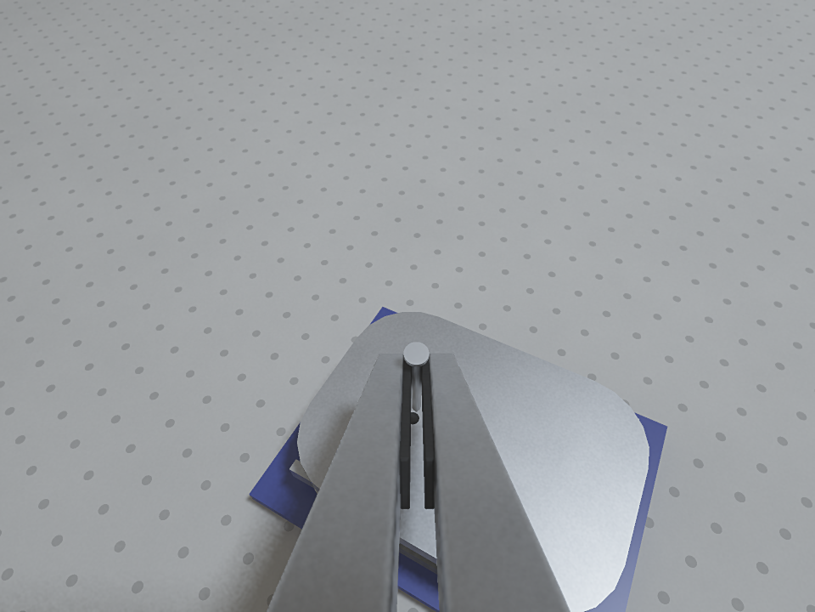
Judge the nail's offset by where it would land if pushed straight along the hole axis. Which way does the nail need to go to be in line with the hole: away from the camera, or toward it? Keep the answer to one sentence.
It needs to go toward the camera.

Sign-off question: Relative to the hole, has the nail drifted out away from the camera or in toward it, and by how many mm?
Out away from the camera, 1 mm

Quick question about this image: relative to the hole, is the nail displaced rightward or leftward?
It's displaced rightward.

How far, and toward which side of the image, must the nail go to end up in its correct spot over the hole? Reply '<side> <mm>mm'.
left 1mm

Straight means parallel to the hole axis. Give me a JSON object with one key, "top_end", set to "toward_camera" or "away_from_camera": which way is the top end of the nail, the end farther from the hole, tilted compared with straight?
{"top_end": "toward_camera"}

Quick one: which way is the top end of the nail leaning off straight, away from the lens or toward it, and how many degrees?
Toward the lens, 5°
